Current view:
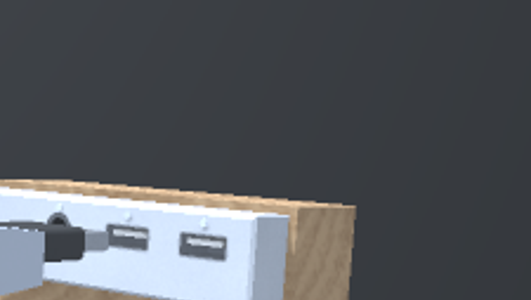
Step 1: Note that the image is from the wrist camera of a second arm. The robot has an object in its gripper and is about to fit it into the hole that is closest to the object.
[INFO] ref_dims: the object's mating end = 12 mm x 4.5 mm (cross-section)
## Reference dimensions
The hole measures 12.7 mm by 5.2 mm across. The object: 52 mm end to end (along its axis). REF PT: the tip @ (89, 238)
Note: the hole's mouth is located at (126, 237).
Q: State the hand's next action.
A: It's lined up and straight, so push it straight in.
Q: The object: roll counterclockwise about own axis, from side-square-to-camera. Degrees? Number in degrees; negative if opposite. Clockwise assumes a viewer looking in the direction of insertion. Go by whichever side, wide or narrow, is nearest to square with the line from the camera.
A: -8
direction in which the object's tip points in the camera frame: [0.64, -0.04, 0.77]
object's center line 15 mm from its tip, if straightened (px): (46, 240)
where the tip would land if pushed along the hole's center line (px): (126, 237)
